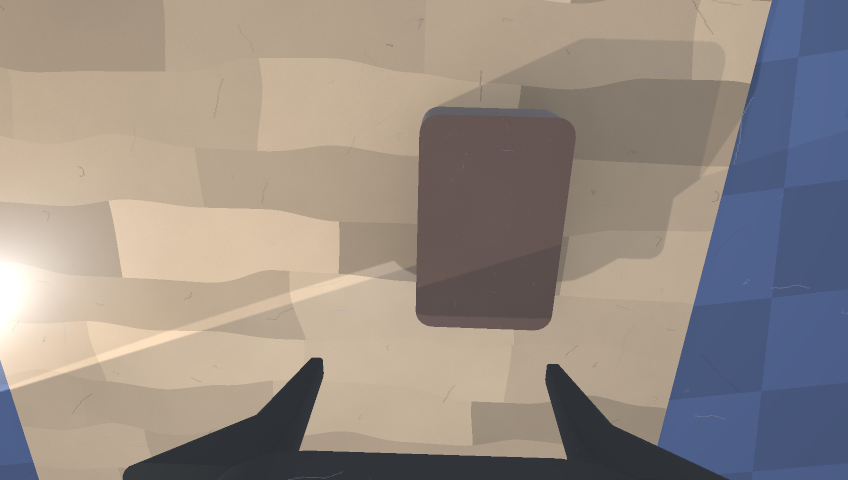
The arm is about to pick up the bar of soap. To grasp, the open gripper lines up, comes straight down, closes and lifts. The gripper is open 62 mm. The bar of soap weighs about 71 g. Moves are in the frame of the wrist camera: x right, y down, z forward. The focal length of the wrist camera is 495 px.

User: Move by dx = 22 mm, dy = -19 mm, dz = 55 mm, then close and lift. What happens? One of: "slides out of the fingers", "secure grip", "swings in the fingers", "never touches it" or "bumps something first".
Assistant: secure grip

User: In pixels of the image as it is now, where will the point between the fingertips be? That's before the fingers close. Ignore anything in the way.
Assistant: (487, 283)

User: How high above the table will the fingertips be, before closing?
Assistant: 11 mm

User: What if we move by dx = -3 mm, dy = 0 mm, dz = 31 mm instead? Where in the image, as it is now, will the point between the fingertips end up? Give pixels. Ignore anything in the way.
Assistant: (423, 345)

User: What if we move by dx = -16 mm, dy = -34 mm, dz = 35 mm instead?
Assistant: (385, 245)

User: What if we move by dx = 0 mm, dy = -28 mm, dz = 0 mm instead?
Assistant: (433, 268)

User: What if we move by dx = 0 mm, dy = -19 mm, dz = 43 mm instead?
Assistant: (431, 286)

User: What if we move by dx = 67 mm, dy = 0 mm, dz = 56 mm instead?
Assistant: (601, 331)

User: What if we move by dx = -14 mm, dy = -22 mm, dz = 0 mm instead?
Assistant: (385, 290)

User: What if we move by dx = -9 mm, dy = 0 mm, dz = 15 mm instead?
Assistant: (402, 356)
